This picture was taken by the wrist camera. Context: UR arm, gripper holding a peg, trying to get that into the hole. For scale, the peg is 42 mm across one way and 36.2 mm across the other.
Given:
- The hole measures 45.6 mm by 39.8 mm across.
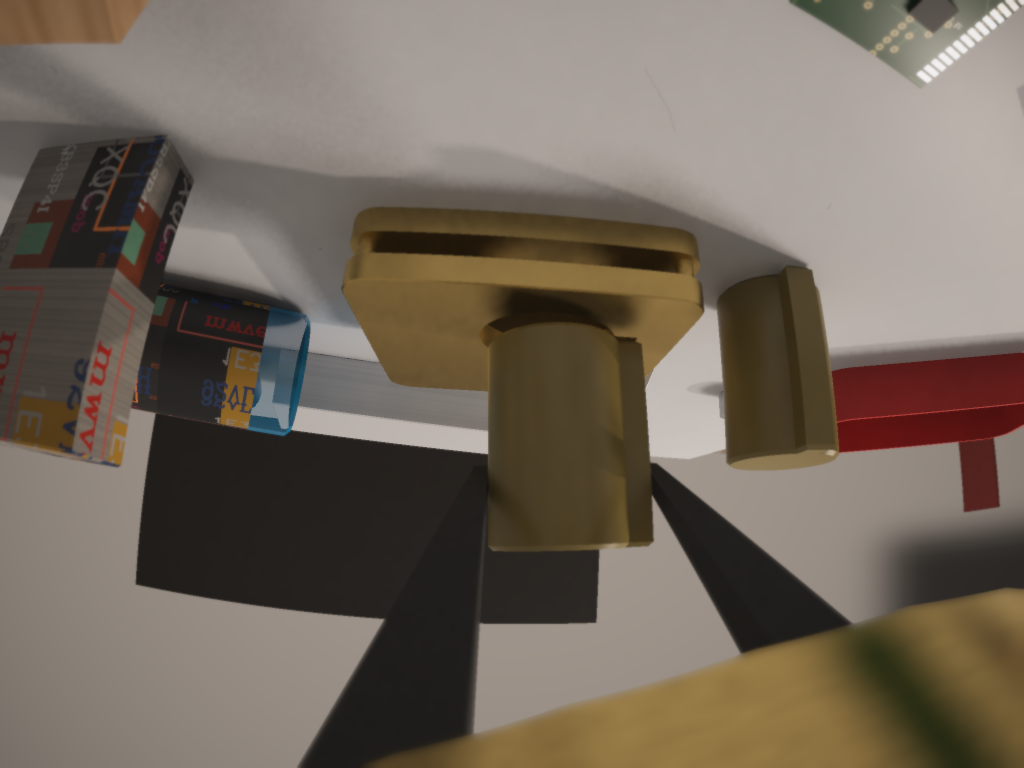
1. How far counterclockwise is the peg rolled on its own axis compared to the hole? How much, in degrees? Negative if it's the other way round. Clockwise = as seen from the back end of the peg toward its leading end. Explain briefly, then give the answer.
Across its leading end, its midline runs from x=482, y=345 to x=623, y=345
Matched to the hole, that would run from x=482, y=344 to x=622, y=346
So it's rolled about 2° counterclockwise
So: 2
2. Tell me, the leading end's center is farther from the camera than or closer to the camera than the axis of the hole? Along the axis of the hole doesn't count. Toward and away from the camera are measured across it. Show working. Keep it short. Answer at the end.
Leading end at x=553, y=345, hole at x=547, y=339
Gap along the axis ≈ 4.8 mm
Pushed straight in, it lands at x=553, y=329
Its miss has a component of 10.1 px closer to the camera
Scale that way ≈ 1.29 px/mm
Offset = 10.1 / 1.29 = 7.8 mm
So: closer
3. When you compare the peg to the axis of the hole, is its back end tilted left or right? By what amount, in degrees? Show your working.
Leading end at x=553, y=345
50 mm back along its center line: x=558, y=529
If it were straight, that would be at x=547, y=529
The difference has a component of 10.9 px right
At about 3.89 px/mm, that's 10.9 / 3.89 = 2.8 mm
Its back end leans asin(2.8 / 50) = 3° that way, so its leading end points left
So: right, 3 degrees
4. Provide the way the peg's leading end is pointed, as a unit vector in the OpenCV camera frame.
[-0.01, -0.96, 0.28]
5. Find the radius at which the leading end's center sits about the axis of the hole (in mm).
8.1 mm
